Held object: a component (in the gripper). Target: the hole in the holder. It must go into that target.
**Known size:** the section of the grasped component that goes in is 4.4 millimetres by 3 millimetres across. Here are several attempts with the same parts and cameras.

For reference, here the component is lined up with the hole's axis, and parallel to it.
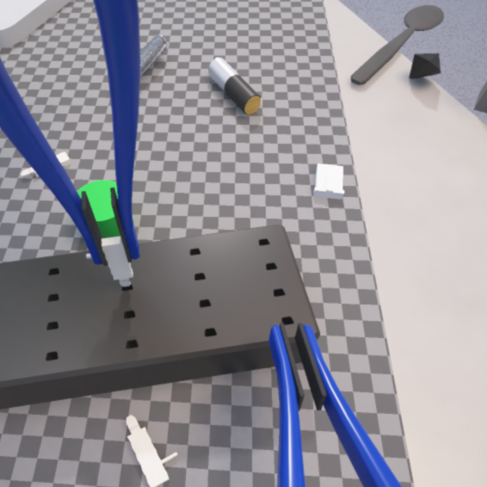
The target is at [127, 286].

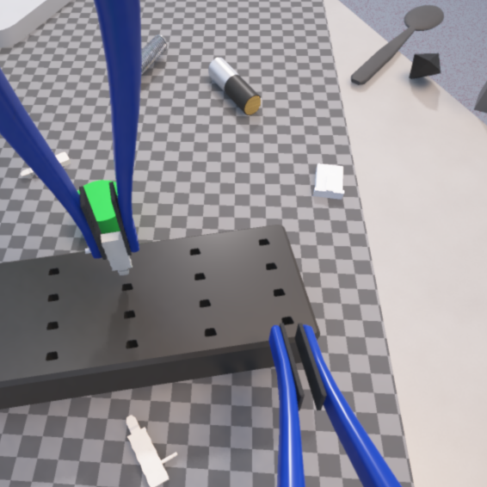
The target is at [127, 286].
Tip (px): [124, 273]
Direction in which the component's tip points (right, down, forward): [0.00, 0.36, 0.93]

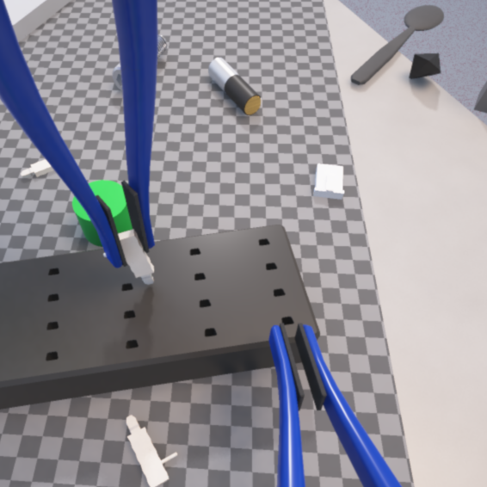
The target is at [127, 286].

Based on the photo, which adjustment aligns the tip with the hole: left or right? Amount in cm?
Left, 1.04 cm
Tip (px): [150, 282]
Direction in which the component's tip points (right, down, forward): [0.23, 0.54, 0.81]

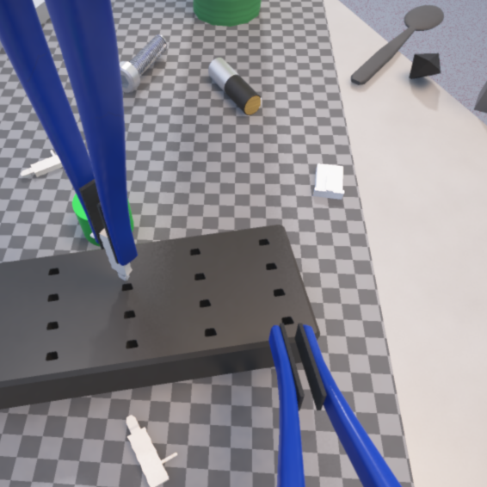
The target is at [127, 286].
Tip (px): [125, 279]
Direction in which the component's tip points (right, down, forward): [0.04, 0.49, 0.87]

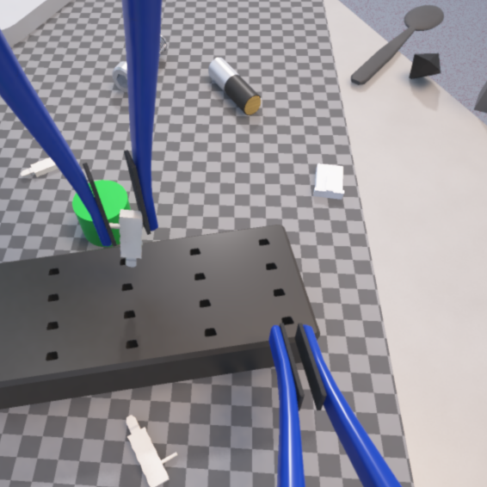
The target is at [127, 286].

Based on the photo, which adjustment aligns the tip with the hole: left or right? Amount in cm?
Left, 0.44 cm
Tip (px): [131, 265]
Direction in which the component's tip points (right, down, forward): [-0.13, 0.50, 0.86]
